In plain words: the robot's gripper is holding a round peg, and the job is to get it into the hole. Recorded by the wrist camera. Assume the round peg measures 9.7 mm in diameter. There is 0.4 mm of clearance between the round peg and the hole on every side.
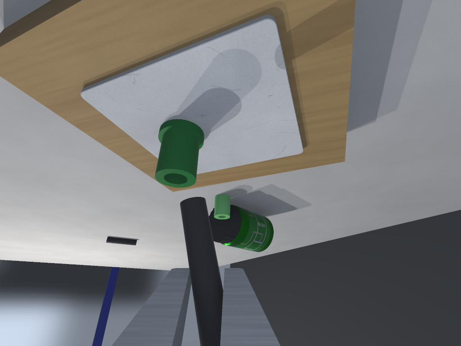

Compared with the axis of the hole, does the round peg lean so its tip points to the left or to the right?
left

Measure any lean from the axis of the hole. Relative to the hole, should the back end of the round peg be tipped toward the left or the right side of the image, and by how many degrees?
Toward the left side, 14 degrees

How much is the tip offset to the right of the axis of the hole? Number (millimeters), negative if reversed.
8.0

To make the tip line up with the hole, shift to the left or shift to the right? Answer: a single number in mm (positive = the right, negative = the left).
-8.0

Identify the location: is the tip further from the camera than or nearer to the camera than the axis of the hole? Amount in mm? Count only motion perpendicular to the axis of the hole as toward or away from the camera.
12.5 mm nearer

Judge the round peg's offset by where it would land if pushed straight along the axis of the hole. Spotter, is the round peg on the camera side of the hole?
Yes

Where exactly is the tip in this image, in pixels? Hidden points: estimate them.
x=192, y=201

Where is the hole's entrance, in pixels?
x=175, y=178

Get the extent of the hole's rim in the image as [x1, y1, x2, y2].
[163, 173, 187, 184]

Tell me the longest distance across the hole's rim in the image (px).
24

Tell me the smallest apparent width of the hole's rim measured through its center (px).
11

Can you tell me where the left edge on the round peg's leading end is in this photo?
x=179, y=203

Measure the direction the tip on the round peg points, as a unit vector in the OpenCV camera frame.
[-0.23, -0.88, 0.41]

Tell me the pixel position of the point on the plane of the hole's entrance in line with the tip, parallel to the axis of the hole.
x=196, y=167

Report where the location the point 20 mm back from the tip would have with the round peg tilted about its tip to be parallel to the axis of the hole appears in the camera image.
x=187, y=257
